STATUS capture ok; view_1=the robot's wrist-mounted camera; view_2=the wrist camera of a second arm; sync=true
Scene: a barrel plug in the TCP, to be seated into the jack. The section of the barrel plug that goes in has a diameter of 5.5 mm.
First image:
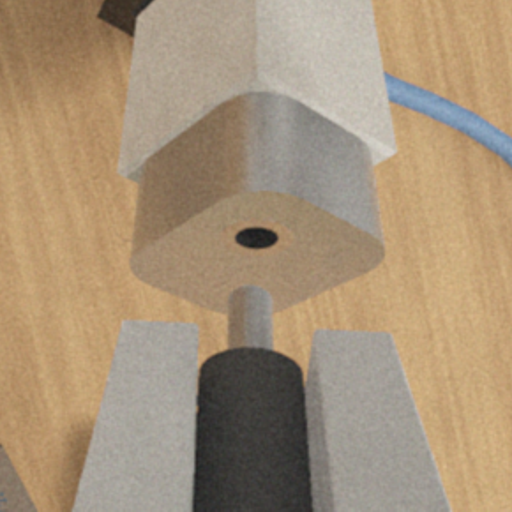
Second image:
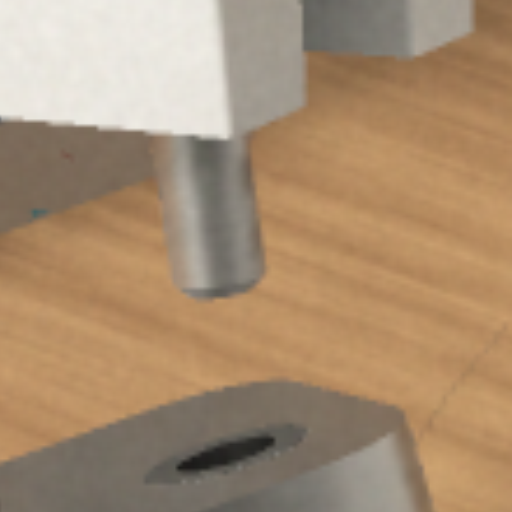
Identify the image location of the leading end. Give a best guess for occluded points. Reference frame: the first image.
[250, 294]

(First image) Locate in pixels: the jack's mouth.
[256, 238]

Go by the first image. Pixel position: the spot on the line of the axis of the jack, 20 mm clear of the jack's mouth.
[259, 389]

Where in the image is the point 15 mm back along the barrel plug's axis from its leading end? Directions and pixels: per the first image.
[251, 410]

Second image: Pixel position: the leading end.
[221, 290]

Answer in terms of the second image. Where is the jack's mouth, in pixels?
[226, 454]

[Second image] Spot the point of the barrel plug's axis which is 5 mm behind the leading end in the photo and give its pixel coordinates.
[209, 205]

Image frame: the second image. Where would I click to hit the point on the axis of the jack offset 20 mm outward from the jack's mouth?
[125, 122]

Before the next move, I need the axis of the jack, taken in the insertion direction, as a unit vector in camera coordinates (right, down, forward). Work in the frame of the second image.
[0.29, 0.95, 0.07]

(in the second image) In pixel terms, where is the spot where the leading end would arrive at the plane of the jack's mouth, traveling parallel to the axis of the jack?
[267, 443]

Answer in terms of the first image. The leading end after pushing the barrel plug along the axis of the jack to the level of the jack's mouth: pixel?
[249, 229]

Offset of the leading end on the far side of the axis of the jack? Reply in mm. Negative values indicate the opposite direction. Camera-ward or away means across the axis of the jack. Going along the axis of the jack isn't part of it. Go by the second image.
0

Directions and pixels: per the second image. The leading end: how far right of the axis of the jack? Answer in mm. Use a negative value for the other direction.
+2

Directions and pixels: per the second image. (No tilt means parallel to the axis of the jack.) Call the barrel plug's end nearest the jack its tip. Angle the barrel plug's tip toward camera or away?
toward

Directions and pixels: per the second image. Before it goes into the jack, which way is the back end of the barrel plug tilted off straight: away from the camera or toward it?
The back end is tilted 5° toward the camera.

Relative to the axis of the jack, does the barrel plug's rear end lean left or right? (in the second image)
Right
